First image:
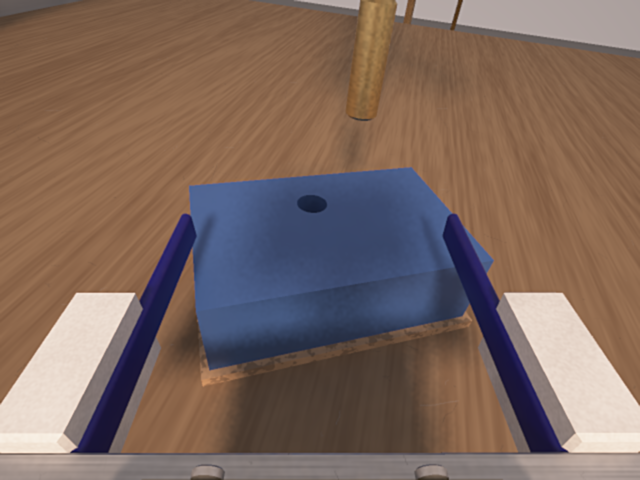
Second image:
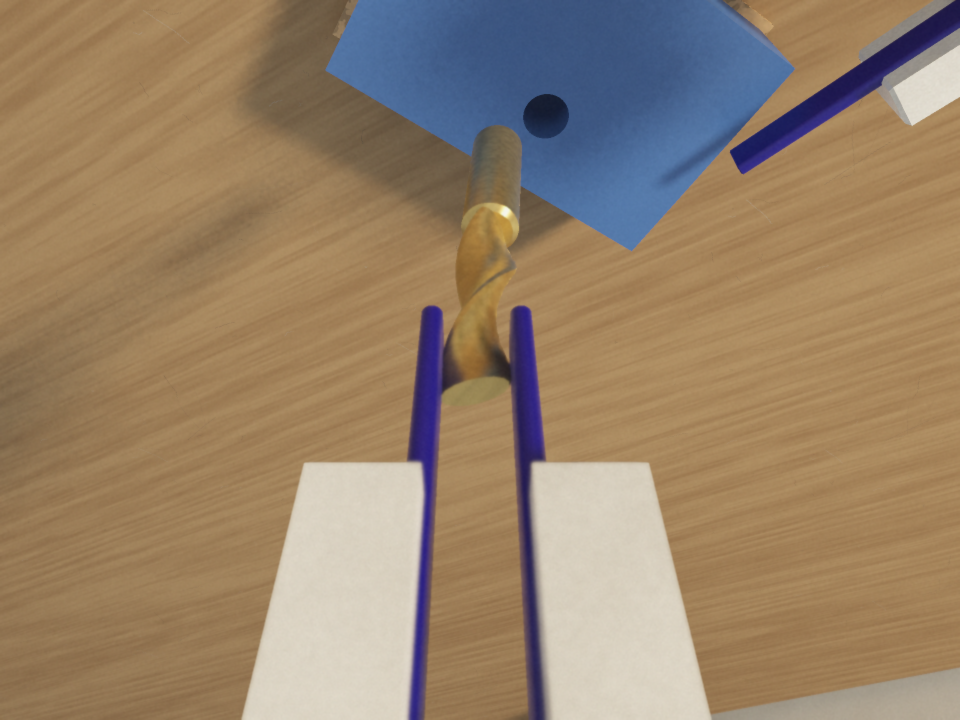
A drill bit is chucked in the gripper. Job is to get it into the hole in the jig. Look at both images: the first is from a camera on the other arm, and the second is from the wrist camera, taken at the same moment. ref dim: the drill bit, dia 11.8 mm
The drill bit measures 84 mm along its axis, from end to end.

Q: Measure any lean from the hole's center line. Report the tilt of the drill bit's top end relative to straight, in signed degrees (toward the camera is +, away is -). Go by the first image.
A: -3°
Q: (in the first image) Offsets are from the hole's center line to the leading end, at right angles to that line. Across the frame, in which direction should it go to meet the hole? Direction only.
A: left
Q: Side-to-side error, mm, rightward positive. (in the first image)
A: 15 mm
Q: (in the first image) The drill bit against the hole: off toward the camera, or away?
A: away
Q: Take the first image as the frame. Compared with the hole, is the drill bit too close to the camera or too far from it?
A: Too far
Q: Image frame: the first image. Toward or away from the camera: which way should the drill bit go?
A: Toward the camera
